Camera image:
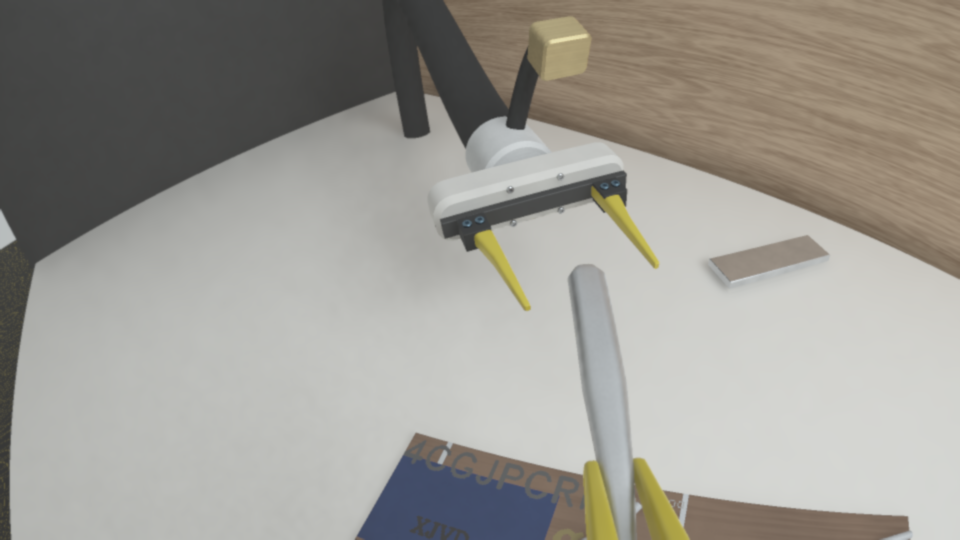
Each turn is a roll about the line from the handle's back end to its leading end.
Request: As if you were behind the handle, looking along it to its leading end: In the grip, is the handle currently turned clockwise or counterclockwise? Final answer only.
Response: counterclockwise
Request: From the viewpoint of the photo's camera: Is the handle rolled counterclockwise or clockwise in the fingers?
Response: counterclockwise
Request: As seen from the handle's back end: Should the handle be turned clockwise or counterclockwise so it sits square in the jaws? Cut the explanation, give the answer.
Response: clockwise
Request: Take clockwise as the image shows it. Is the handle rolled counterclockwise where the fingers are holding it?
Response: yes
